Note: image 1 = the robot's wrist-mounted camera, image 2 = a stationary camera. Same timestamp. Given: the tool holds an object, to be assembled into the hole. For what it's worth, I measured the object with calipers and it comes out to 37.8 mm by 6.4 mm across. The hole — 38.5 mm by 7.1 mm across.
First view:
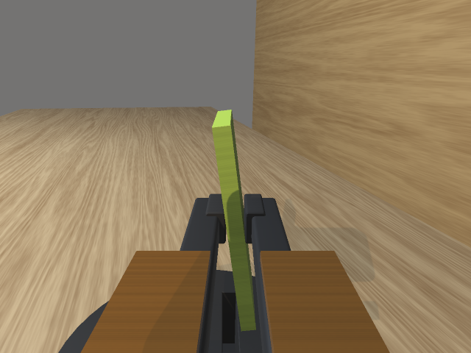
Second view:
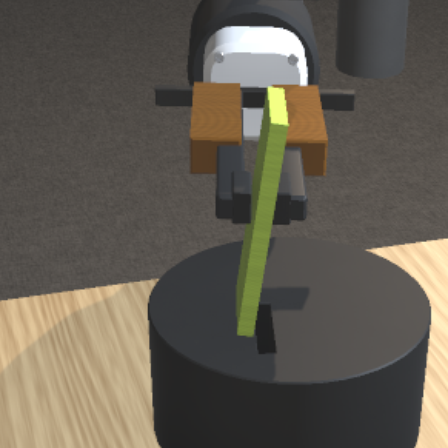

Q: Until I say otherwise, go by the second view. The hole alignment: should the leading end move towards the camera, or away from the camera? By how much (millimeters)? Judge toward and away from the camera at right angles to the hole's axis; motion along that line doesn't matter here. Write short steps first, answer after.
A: The second view: leading end at (244, 311), hole at (263, 327)
The first view: leading end at (247, 299), hole at (230, 318)
Let g be the gap along the axis, d the offset away from the second view's camera, and s the offset to the right in the second view
s ≈ -7.9 mm
In the second view it looks 6.2 mm out along the axis: 0.85 g + 0.53 d + 0.01 s = 6.2
In the first view it looks 8.2 mm out along the axis: 0.74 g - 0.67 d + 0.02 s = 8.2
Solving: g = 9.0 mm, d = -2.6 mm
Answer: 2.6 mm away

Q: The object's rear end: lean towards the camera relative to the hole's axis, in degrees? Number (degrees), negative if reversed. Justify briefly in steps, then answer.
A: Leading end at (244, 311)
50 mm back along its center line: (262, 199)
If it were straight, that would be at (244, 199)
The difference has a component of 1.2 px away from the camera
At about 1.15 px/mm, that's 1.2 / 1.15 = 1.0 mm
Its rear end leans asin(1.0 / 50) = 1° that way, so its leading end points towards the camera
Answer: -1

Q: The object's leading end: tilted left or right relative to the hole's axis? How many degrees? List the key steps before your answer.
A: Leading end at (244, 311)
50 mm back along its center line: (262, 199)
If it were straight, that would be at (244, 199)
The difference has a component of 17.9 px right
At about 2.63 px/mm, that's 17.9 / 2.63 = 6.8 mm
Its rear end leans asin(6.8 / 50) = 8° that way, so its leading end points left
Answer: 8° left

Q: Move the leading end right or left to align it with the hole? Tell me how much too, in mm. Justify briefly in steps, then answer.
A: Leading end at (244, 311), hole at (263, 327)
Gap along the axis ≈ 9.0 mm
Pushed straight in, it lands at (244, 330)
Its miss has a component of 19.4 px left
Scale that way ≈ 2.45 px/mm
Offset = 19.4 / 2.45 = 7.9 mm
Answer: 7.9 mm right

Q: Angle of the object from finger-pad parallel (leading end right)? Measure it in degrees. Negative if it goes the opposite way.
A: -7

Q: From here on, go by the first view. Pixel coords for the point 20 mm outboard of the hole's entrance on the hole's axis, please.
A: (230, 283)

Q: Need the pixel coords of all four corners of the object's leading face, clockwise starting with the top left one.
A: (239, 275), (251, 274), (256, 330), (241, 331)

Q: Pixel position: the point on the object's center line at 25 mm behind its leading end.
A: (241, 255)

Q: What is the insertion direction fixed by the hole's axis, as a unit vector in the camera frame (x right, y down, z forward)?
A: [-0.02, 0.95, 0.32]

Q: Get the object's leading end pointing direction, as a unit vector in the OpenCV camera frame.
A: [0.12, 0.94, 0.33]

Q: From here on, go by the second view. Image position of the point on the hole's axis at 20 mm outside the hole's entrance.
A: (264, 285)

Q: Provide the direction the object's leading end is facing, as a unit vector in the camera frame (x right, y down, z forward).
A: [-0.17, 0.84, 0.51]

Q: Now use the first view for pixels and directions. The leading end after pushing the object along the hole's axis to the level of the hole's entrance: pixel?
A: (246, 315)
